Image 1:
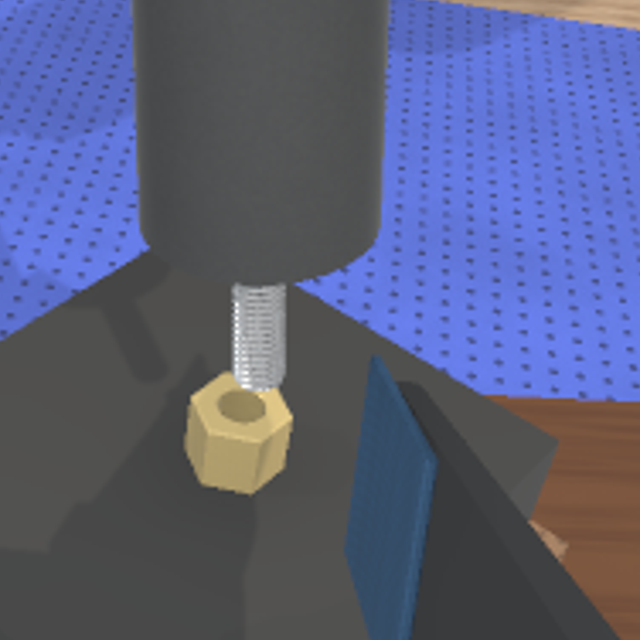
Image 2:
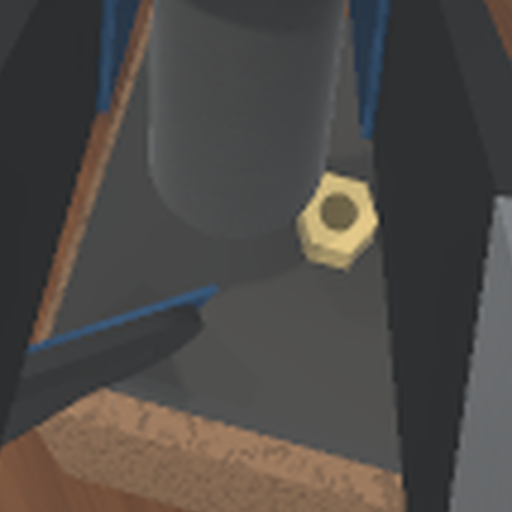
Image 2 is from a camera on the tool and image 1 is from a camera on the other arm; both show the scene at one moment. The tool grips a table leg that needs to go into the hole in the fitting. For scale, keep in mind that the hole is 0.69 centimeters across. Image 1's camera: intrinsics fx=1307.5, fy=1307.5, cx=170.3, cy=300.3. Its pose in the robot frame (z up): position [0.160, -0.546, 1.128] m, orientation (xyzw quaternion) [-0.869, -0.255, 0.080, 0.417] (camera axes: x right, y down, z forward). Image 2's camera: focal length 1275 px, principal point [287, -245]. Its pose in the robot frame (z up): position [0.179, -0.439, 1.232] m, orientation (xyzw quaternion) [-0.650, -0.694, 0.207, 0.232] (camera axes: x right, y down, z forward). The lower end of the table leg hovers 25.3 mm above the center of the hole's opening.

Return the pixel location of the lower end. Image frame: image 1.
[258, 377]
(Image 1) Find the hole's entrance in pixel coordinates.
[241, 405]
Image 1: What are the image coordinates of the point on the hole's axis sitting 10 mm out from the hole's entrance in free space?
[249, 353]
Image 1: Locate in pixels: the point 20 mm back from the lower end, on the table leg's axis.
[259, 234]
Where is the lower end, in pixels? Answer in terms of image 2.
[232, 216]
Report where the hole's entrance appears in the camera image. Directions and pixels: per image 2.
[338, 211]
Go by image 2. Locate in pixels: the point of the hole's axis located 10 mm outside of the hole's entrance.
[343, 194]
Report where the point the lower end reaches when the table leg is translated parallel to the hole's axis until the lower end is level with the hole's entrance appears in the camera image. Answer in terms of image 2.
[230, 259]
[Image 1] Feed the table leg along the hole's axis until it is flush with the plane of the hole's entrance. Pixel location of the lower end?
[236, 518]
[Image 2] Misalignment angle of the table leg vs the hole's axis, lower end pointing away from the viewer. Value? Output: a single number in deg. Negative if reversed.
-7.6
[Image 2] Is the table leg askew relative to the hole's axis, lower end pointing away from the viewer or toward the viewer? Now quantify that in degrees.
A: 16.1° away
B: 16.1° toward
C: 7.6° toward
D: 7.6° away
C
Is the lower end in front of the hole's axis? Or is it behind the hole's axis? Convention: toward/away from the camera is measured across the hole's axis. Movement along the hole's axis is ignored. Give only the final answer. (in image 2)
In front
